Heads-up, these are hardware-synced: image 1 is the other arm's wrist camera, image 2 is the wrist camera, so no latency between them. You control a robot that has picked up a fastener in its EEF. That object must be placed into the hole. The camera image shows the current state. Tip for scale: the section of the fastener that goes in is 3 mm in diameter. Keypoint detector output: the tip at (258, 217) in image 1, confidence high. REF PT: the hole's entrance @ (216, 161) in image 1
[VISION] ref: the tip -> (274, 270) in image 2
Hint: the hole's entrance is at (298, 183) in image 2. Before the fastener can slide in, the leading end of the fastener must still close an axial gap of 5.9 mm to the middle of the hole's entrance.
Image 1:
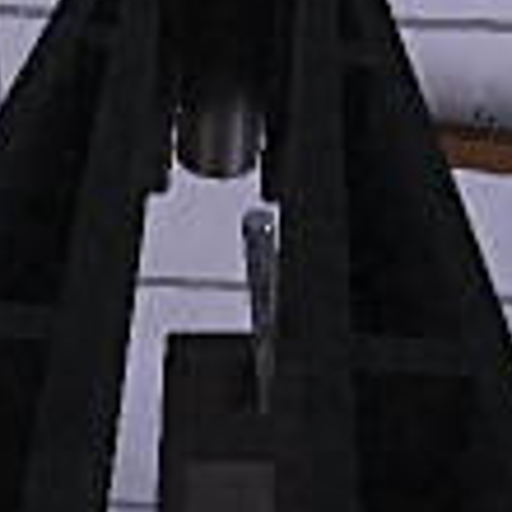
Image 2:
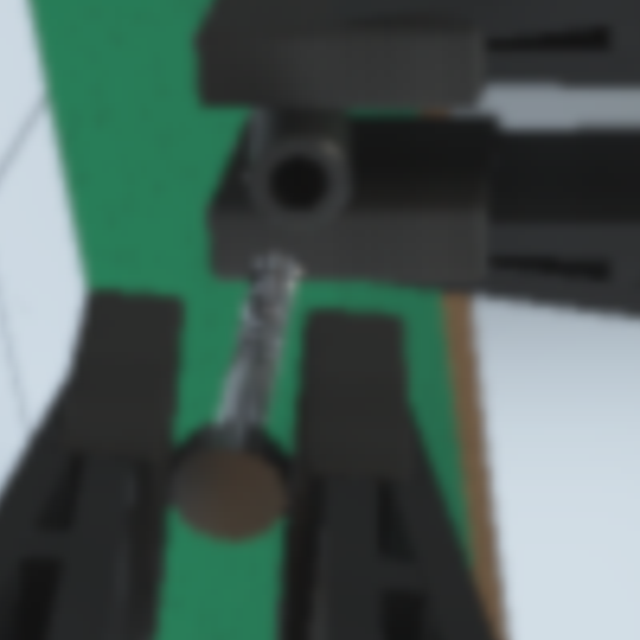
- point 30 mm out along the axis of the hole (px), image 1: (193, 464)
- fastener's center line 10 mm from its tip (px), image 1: (267, 312)
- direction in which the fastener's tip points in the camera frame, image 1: [-0.10, -0.91, -0.40]
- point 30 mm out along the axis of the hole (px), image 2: (290, 373)
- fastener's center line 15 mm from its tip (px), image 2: (247, 400)
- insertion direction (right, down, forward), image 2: [0.08, -0.40, 0.91]
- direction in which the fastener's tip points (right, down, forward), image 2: [0.16, -0.54, 0.82]
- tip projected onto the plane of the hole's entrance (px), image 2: (276, 237)
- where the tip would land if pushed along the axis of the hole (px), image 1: (263, 155)
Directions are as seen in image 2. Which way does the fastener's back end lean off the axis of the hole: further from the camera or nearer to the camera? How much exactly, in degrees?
10 deg further
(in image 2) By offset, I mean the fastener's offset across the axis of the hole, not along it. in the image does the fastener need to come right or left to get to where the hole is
right
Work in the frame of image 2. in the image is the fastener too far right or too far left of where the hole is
too far left
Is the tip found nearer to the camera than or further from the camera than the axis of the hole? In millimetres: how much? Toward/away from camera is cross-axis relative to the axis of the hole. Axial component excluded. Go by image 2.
4.1 mm further
